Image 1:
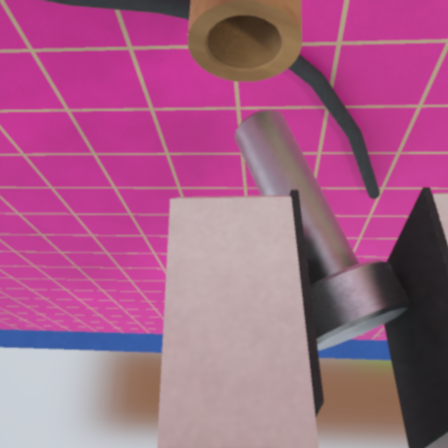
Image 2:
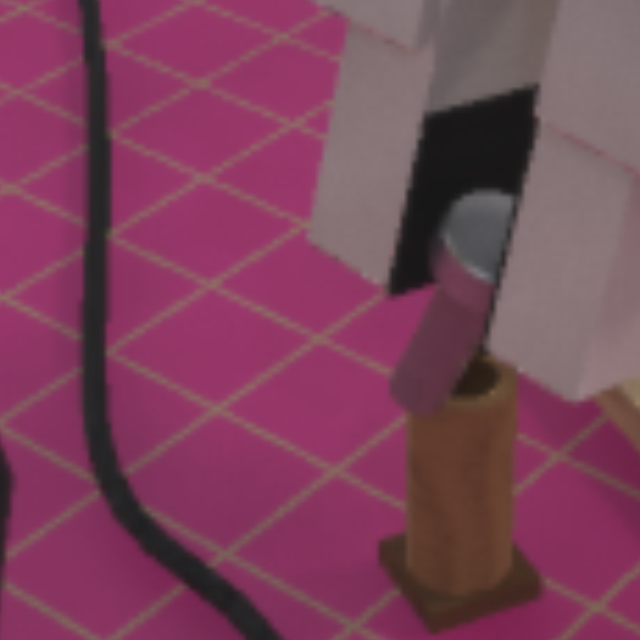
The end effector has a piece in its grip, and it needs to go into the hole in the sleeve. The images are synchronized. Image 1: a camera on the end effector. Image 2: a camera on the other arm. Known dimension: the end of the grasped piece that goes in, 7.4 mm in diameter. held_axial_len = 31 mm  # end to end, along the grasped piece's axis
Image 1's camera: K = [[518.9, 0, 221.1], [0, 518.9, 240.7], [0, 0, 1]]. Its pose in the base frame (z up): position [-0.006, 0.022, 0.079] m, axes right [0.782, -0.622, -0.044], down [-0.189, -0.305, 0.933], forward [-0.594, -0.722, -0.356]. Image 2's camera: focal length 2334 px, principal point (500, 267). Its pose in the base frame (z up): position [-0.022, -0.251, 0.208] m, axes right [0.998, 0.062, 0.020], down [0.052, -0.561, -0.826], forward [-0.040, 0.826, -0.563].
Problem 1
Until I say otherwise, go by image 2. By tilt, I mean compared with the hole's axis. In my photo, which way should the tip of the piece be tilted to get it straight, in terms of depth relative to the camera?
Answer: Toward the camera
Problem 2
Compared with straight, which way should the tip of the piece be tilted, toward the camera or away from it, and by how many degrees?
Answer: Toward the camera, 16°
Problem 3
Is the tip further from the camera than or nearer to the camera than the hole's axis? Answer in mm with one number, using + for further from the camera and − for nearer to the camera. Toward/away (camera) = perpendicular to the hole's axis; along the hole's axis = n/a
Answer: -9.3
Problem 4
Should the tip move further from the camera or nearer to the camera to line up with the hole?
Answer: Further
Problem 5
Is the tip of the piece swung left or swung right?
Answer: It's swung left.
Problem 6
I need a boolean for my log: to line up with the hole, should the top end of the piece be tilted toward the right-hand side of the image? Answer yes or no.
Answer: no
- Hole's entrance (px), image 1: (244, 45)
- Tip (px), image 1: (256, 123)
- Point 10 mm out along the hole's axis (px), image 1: (241, 114)
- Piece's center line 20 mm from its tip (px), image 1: (318, 249)
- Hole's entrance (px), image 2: (461, 375)
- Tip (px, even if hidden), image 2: (416, 393)
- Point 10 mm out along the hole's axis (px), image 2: (462, 309)
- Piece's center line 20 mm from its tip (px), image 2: (469, 294)
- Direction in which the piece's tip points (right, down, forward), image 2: [-0.33, 0.60, 0.73]
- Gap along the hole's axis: 4.1 mm
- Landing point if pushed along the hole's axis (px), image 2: (416, 421)
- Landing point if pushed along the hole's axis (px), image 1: (257, 99)
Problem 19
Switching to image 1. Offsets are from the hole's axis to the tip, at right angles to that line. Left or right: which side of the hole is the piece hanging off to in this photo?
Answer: right
